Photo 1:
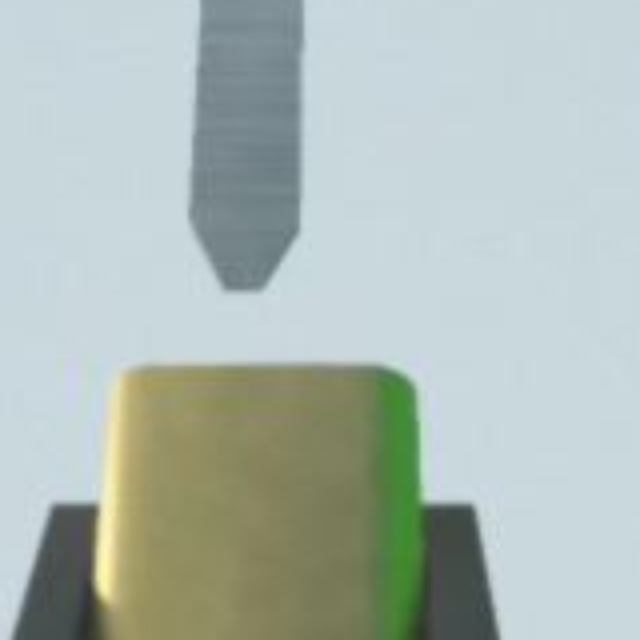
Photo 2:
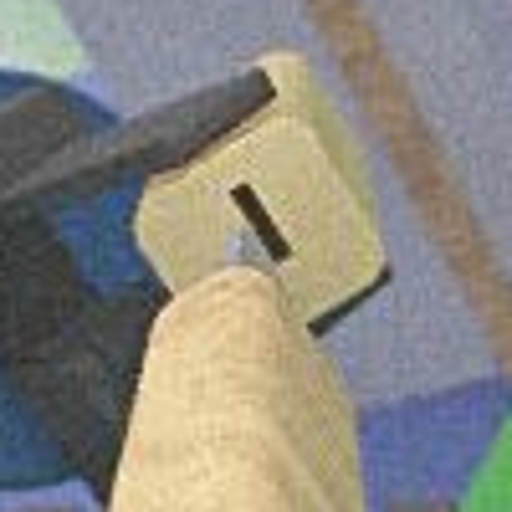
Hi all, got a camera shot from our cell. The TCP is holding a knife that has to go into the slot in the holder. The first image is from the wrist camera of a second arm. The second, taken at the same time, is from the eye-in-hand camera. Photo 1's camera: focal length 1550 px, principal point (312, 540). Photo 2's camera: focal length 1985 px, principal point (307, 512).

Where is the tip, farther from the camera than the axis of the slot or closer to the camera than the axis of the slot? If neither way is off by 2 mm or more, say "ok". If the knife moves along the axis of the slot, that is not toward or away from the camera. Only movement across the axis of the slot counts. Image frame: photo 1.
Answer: ok
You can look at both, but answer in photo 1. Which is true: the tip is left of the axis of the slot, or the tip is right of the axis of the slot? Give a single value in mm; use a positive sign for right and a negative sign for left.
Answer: -0.6
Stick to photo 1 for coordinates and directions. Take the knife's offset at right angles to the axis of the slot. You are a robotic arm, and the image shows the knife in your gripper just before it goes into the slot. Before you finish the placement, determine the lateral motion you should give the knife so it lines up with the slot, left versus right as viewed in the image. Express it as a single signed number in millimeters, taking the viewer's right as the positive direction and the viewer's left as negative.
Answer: +0.6 mm
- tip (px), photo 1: (242, 289)
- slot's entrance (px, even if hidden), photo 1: (244, 460)
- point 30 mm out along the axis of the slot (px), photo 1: (251, 199)
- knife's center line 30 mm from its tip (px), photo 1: (250, 58)
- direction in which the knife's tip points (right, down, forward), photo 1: [-0.01, 0.88, -0.47]
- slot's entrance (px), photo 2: (261, 223)
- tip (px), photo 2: (260, 249)
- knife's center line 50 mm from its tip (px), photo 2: (254, 359)
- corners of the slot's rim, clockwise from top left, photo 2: (228, 192), (246, 180), (294, 254), (276, 265)
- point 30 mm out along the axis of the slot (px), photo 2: (258, 275)
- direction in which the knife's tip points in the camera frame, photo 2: [-0.01, -0.35, 0.94]
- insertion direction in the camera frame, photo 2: [-0.01, -0.34, 0.94]
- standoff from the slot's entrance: 19.3 mm
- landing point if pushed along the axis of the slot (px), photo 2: (261, 217)
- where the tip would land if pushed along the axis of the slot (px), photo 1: (237, 463)
